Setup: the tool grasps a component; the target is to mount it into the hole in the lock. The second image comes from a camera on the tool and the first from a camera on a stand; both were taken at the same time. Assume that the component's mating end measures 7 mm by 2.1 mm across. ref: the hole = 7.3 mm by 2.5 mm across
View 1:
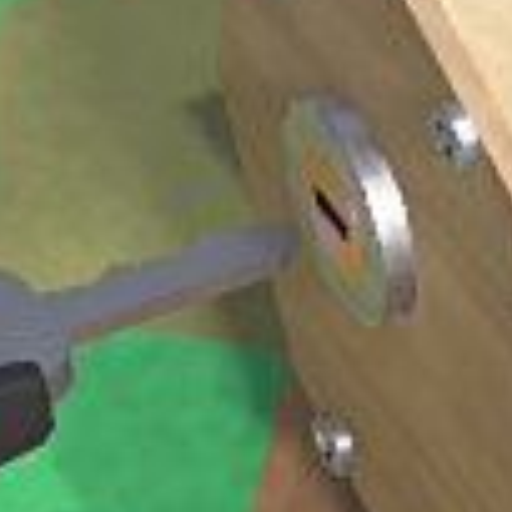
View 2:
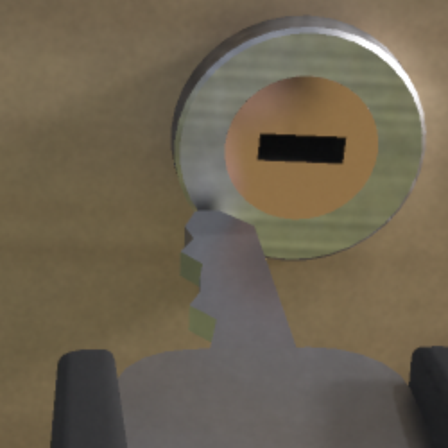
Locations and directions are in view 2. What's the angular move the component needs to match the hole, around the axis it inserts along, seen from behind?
3 degrees clockwise
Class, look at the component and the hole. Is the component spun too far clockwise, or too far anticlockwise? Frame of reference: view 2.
anticlockwise
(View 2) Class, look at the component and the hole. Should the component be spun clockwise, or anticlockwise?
clockwise
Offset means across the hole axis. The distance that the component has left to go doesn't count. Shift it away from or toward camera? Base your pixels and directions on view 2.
Toward
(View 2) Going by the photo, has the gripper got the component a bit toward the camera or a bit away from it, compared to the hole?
A bit away from the camera, 3.2 mm.
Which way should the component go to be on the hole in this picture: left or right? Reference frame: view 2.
right
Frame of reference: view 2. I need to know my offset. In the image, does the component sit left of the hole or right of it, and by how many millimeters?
Left of it, 9.5 mm
